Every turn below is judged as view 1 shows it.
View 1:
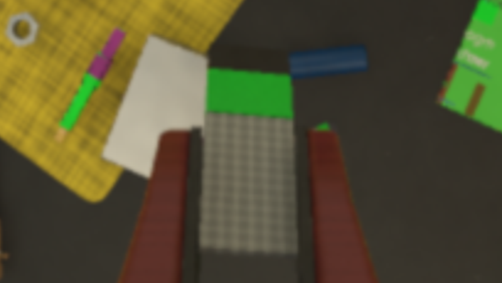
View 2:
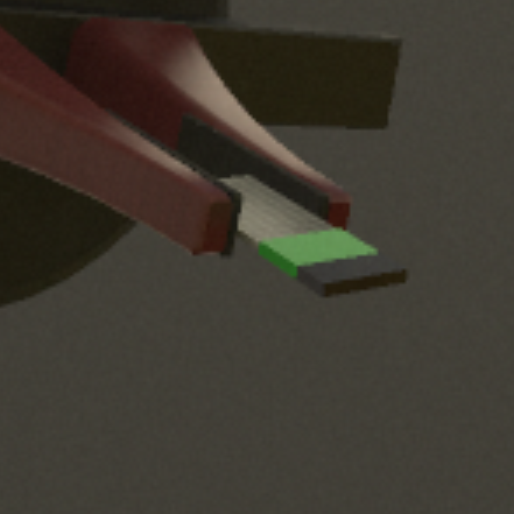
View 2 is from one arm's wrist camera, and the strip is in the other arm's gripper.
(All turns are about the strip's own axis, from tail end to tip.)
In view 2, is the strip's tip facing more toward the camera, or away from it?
toward

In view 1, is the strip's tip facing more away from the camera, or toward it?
away
